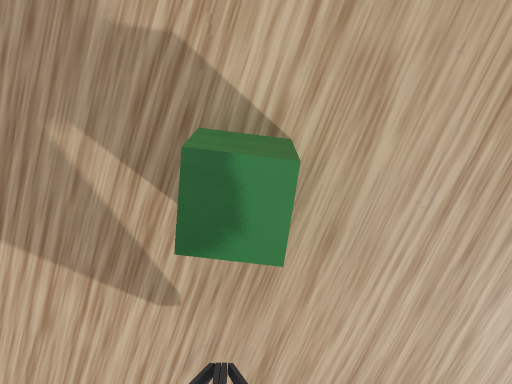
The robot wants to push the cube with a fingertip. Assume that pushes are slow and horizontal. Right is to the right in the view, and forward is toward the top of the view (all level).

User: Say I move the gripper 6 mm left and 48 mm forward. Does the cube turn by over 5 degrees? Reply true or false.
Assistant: true

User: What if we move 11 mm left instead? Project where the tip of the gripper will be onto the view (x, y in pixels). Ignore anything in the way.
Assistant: (183, 368)

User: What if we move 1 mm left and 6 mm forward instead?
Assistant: (218, 351)
